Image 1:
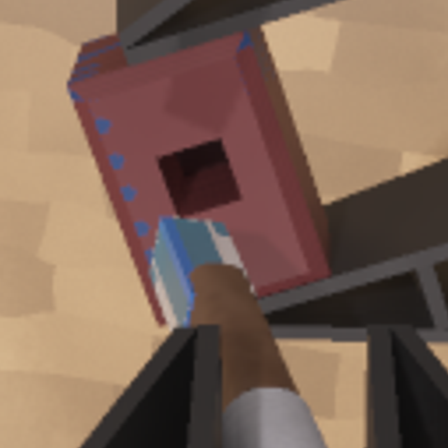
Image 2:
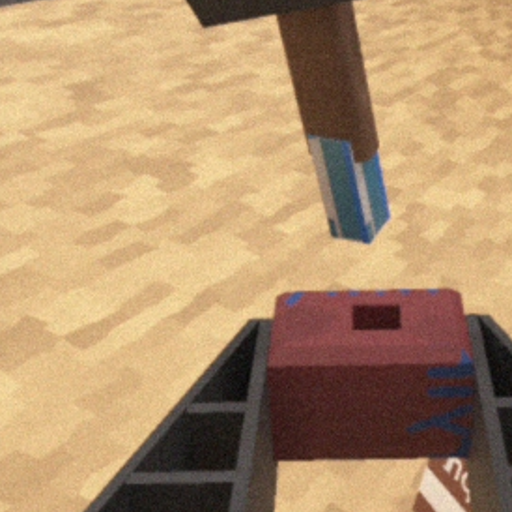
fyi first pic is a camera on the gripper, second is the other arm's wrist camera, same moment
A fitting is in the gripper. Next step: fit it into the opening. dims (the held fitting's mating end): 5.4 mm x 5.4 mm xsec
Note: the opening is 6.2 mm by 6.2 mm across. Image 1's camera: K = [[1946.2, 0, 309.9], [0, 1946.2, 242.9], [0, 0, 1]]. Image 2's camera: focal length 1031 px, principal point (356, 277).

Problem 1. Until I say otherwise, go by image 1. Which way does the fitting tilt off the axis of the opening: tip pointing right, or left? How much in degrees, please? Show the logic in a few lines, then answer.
Tip at (185, 246)
30 mm back along its center line: (259, 427)
If it were straight, that would be at (164, 400)
The difference has a component of 98.3 px right
At about 14.03 px/mm, that's 98.3 / 14.03 = 7.0 mm
Its tail end leans asin(7.0 / 30) = 13° that way, so its tip points left
So: left, 13 deg
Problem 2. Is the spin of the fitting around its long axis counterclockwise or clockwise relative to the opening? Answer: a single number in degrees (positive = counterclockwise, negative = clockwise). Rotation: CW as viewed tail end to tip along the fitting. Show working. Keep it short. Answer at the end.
Across its tip, its midline runs from (154, 243) to (216, 249)
Matched to the opening, that would run from (155, 258) to (215, 235)
So it's rolled about 30° clockwise
So: -30
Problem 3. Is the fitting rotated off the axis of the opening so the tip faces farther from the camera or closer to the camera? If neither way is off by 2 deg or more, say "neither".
closer
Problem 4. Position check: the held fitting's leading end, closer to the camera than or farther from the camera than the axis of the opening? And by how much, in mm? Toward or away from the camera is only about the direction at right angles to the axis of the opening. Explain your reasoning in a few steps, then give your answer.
Image 1: tip at (185, 246), opening at (199, 178)
Image 2: tip at (361, 228), opening at (376, 317)
Let g be the gap along the axis, d the offset away from image 1's camera, and s the offset to the right in image 1
s ≈ -0.4 mm
In image 1 it looks 5.9 mm out along the axis: 0.33 g + 0.94 d = 5.9
In image 2 it looks 10.8 mm out along the axis: 0.86 g + 0.22 d - 0.46 s = 10.8
Solving: g = 11.8 mm, d = 2.1 mm
So: farther, 2.1 mm
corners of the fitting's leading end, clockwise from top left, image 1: (160, 214), (222, 220), (210, 277), (148, 272)
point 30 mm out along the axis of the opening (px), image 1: (182, 309)
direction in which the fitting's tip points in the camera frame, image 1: [-0.23, -0.43, 0.87]
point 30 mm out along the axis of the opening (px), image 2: (372, 87)
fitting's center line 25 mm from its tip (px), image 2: (321, 42)
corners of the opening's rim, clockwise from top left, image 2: (351, 305), (399, 304), (401, 329), (351, 330)
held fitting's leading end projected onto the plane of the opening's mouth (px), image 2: (363, 312)
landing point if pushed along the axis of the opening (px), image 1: (192, 199)
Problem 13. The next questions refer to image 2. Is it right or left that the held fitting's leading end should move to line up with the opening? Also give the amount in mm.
right, 1.7 mm
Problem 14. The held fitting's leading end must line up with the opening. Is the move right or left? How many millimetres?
right, 1.7 mm
